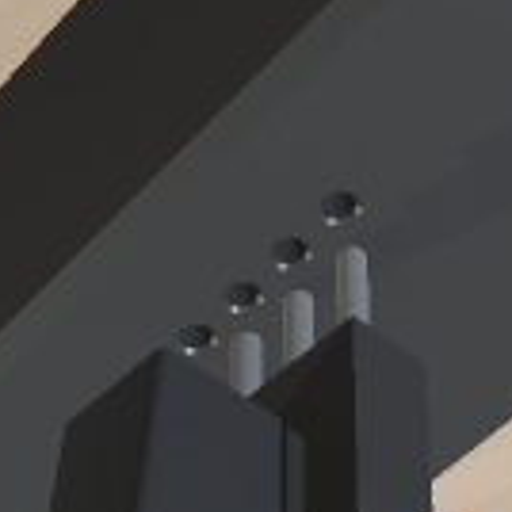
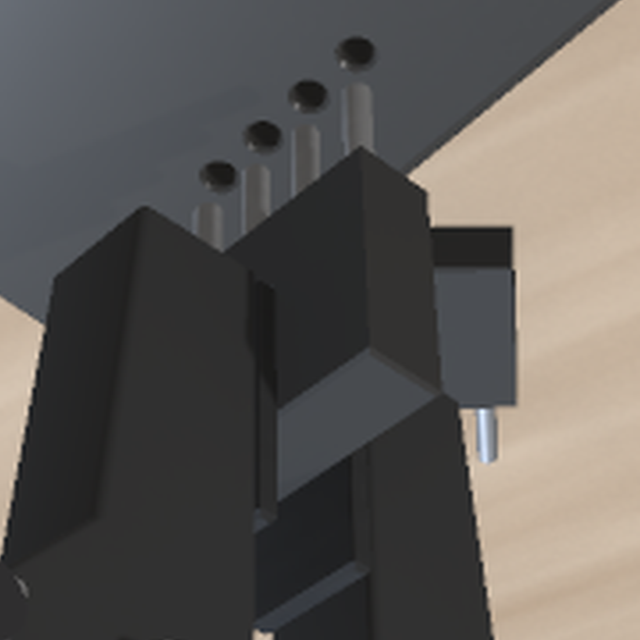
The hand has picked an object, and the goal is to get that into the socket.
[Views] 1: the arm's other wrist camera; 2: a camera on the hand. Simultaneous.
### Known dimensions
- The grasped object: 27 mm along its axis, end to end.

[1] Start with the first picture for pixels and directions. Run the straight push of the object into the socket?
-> No. Swing the object's rear end 5° right and 5° away from the camera, pivoting on its tip. Turn it 3° counterclockwise, as seen from its rear end. Then slide it straight in.
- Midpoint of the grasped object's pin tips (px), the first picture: (271, 322)
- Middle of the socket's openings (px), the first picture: (265, 276)
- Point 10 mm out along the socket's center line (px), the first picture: (279, 389)
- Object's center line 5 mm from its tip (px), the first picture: (271, 375)
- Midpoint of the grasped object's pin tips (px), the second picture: (280, 154)
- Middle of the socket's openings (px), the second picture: (286, 117)
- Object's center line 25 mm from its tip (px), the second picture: (282, 430)
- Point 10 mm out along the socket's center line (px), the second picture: (273, 207)
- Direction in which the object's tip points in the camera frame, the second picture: [0.00, -0.75, 0.66]
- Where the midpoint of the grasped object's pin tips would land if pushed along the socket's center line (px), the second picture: (286, 117)
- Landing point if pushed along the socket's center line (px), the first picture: (266, 275)

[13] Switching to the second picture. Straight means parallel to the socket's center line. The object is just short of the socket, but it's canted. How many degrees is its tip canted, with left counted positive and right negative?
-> +6°

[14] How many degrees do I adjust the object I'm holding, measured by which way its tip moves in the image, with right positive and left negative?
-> 6°
